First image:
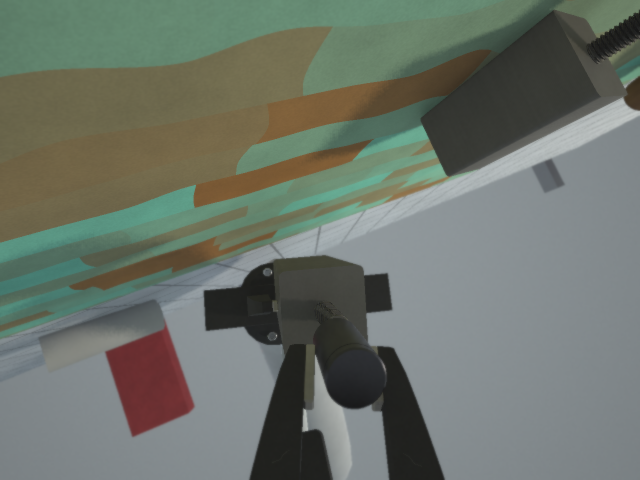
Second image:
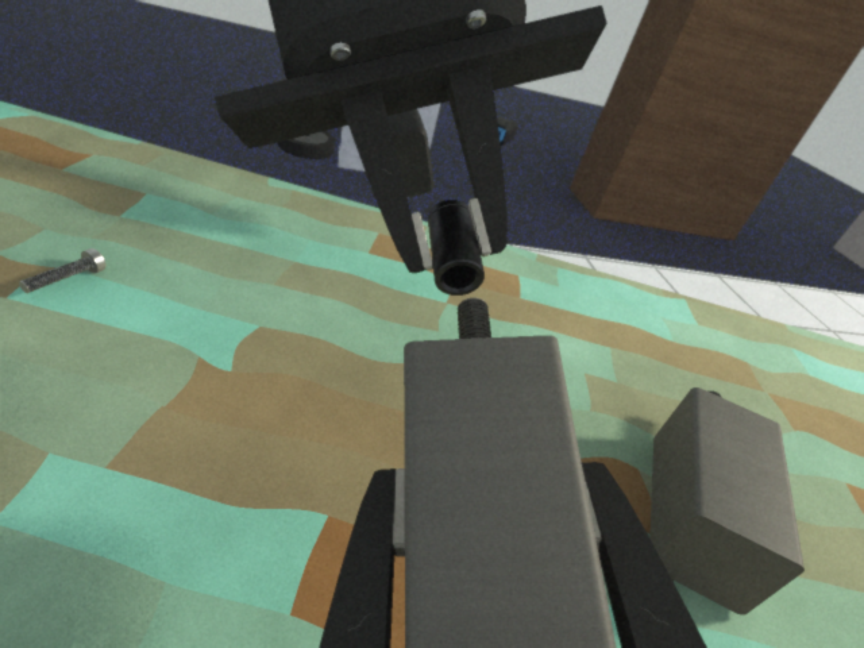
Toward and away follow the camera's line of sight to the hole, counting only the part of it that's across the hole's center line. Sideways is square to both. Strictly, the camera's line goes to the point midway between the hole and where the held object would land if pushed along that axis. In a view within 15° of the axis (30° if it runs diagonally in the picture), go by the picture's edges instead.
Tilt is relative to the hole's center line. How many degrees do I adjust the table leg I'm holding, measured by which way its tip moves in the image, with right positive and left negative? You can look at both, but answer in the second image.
-3°
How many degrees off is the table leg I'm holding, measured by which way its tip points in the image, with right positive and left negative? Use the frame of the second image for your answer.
3°
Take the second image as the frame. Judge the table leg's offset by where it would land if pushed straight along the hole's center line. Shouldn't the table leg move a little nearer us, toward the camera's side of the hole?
Yes
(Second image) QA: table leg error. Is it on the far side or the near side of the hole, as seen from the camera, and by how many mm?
Far side, 1.3 mm
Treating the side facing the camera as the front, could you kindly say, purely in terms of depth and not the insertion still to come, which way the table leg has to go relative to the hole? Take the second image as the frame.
Toward the front
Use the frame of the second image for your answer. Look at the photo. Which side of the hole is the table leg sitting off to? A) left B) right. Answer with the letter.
B
